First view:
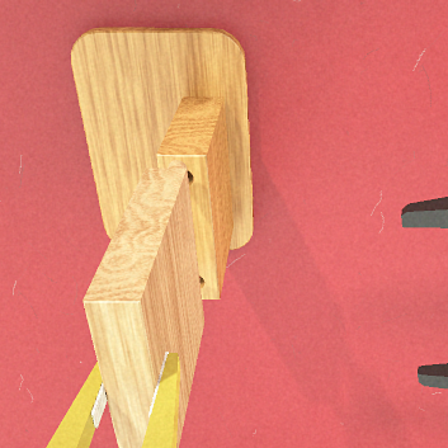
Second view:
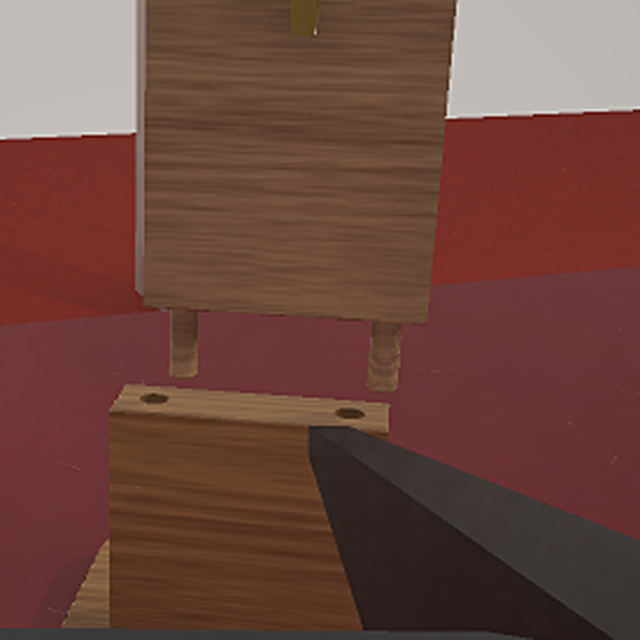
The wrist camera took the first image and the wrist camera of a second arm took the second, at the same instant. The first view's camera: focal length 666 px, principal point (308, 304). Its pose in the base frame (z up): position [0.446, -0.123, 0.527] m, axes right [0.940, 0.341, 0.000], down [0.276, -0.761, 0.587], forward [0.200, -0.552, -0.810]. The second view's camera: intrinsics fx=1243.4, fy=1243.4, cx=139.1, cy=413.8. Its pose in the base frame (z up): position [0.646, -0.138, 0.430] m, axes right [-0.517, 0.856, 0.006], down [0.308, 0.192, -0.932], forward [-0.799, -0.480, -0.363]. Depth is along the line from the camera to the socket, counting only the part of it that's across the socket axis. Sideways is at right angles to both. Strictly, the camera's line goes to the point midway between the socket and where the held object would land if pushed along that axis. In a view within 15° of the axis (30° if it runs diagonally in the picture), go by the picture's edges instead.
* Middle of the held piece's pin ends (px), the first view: (185, 225)
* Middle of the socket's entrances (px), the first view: (190, 233)
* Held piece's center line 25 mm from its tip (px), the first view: (171, 270)
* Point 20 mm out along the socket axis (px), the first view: (180, 267)
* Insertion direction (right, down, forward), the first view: [0.00, -0.59, 0.81]
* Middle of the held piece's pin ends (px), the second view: (281, 382)
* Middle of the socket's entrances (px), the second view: (250, 406)
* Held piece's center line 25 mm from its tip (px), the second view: (287, 251)
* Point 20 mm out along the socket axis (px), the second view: (254, 303)
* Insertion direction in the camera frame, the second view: [-0.01, 0.93, 0.36]
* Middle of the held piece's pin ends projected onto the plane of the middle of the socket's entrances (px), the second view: (279, 407)
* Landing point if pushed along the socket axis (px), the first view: (187, 217)

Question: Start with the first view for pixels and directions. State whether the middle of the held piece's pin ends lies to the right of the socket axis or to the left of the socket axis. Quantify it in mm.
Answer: Left, 2.1 mm

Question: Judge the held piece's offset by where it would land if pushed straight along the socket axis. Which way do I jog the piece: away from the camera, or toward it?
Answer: away

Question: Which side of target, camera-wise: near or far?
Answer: Near.

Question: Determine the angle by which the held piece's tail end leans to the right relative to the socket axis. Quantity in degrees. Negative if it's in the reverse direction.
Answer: 0.0
